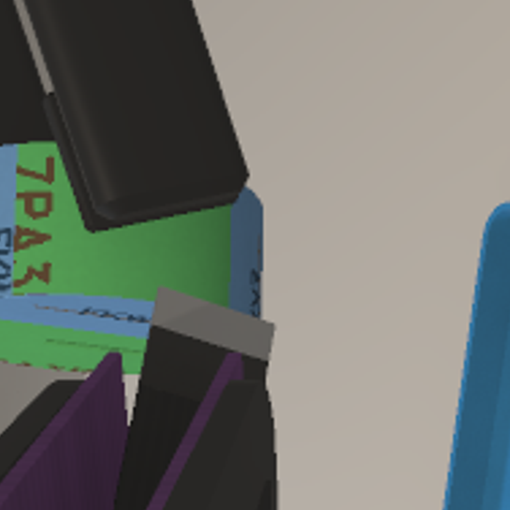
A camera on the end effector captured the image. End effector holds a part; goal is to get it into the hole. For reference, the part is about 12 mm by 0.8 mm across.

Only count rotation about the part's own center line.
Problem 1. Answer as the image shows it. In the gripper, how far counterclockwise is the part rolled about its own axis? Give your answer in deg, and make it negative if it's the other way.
-29.8

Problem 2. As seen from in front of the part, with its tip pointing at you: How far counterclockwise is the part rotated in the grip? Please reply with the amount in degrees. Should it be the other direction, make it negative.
29.8

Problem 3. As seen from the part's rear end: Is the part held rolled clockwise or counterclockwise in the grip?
Clockwise

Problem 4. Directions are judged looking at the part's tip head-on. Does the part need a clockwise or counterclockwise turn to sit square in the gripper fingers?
Clockwise
